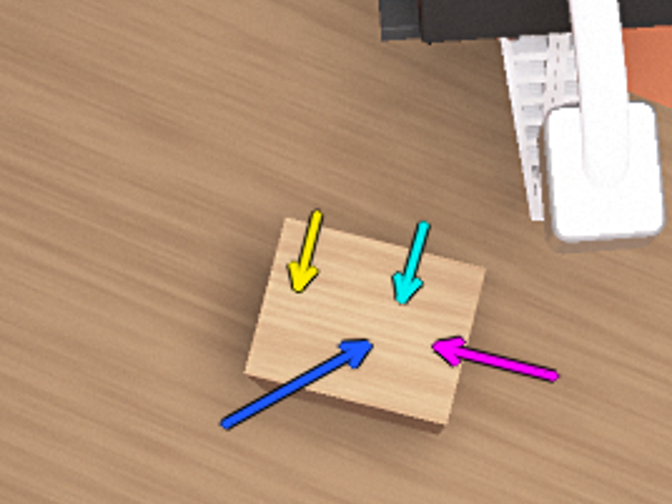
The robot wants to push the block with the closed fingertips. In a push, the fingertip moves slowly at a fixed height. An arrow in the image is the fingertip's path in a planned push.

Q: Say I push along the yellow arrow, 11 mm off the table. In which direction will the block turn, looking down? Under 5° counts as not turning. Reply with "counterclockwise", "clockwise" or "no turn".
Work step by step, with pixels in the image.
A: The push goes from (317, 214) to (298, 287).
In the image, it goes mostly down.
The center of mass is at (367, 333). Projected to the push's height, it's at (368, 342).
The push's line passes left of the center of mass.
Pushing down, left of the center of mass, turns it counterclockwise.
Answer: counterclockwise
